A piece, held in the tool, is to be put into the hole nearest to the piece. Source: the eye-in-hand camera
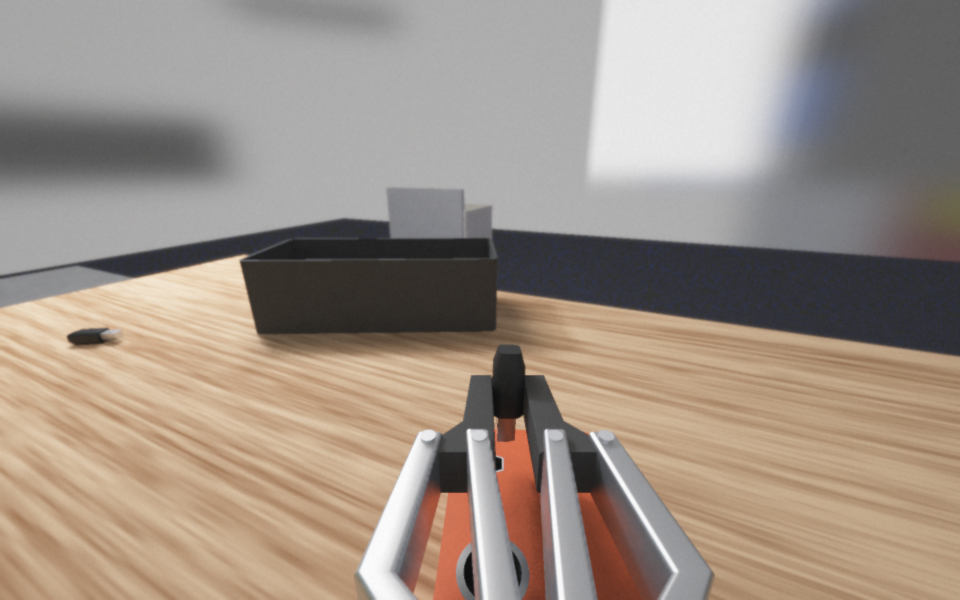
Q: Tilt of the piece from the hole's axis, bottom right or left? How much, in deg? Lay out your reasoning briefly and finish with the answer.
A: Bottom at x=505, y=436
30 mm back along its center line: x=508, y=368
If it were straight, that would be at x=507, y=373
The difference has a component of 1.5 px right
At about 2.59 px/mm, that's 1.5 / 2.59 = 0.6 mm
Its top leans asin(0.6 / 30) = 1° that way, so its bottom points left
Final answer: 1° left

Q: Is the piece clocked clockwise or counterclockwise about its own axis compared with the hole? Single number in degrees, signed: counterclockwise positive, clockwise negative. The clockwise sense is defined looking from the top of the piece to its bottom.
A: 2

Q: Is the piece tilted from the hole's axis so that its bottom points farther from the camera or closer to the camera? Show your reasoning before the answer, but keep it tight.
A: Bottom at x=505, y=436
30 mm back along its center line: x=508, y=368
If it were straight, that would be at x=507, y=373
The difference has a component of 5.9 px farther from the camera
At about 1.38 px/mm, that's 5.9 / 1.38 = 4.3 mm
Its top leans asin(4.3 / 30) = 8° that way, so its bottom points closer to the camera
Final answer: closer

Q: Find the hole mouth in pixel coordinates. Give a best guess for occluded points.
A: x=493, y=463

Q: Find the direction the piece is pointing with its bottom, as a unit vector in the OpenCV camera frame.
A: [-0.03, 0.98, 0.21]

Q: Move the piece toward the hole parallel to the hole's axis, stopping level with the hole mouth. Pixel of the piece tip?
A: x=504, y=463

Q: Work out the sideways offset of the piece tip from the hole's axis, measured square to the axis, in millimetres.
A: 4.9
